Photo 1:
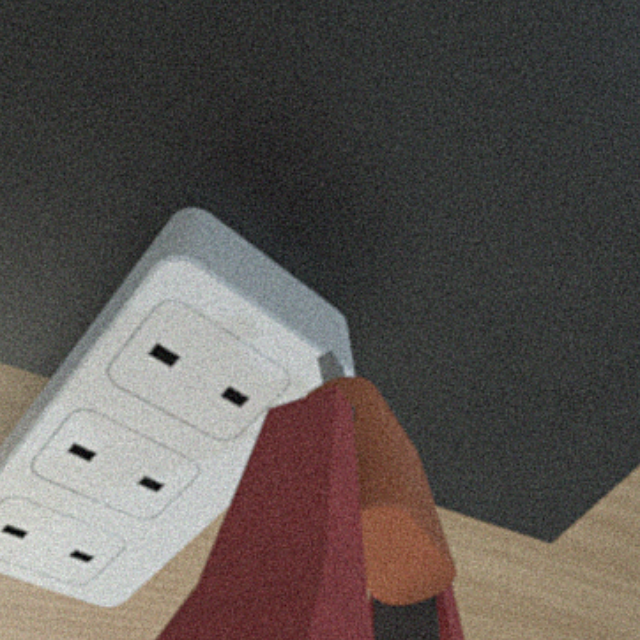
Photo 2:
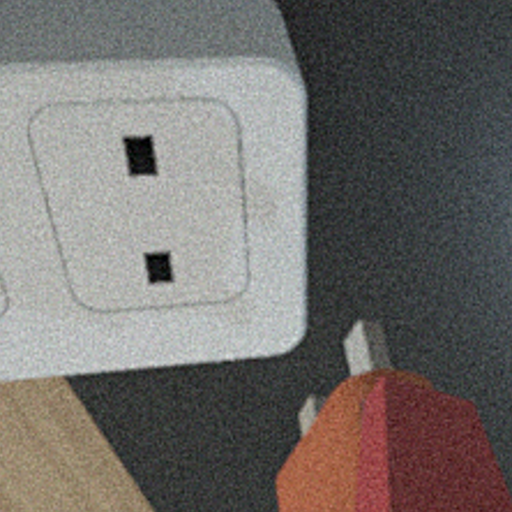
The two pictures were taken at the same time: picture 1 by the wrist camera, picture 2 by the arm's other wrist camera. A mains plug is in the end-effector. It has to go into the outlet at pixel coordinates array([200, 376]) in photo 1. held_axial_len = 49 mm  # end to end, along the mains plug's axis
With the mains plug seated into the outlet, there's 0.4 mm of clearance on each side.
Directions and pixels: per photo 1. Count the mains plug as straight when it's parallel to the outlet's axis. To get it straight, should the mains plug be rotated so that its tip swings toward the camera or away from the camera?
Away from the camera

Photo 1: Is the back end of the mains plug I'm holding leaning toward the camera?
No.

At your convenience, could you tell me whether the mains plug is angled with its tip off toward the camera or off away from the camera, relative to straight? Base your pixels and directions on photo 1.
Toward

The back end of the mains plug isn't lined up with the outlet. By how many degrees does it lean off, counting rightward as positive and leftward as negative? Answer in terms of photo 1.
+5°

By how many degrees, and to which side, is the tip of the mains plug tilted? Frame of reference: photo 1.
5° to the left

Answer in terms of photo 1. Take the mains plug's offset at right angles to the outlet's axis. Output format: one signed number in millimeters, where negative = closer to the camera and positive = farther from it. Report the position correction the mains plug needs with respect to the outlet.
9.2

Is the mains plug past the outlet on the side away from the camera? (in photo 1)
No

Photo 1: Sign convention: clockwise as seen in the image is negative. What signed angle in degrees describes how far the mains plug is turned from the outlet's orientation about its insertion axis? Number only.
-21

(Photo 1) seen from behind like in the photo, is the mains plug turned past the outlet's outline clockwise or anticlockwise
clockwise

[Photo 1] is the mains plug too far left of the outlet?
no
